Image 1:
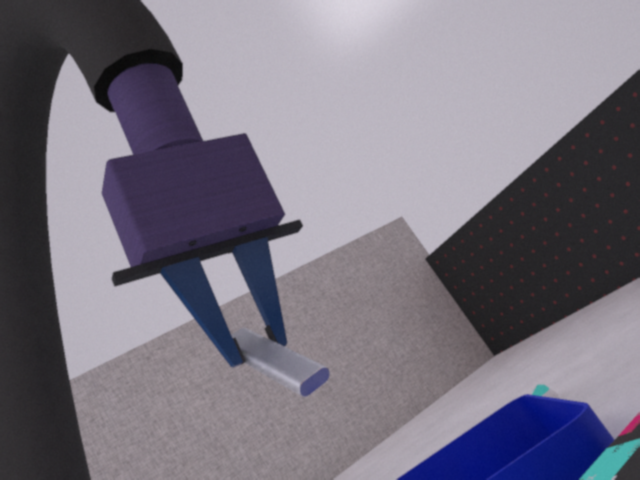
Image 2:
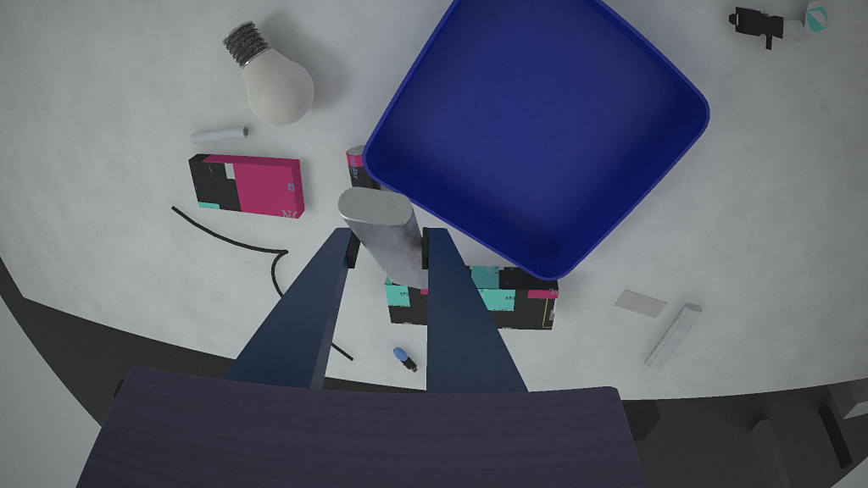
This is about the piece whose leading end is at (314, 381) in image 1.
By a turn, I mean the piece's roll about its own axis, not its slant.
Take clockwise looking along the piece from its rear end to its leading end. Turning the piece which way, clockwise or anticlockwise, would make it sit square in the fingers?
anticlockwise
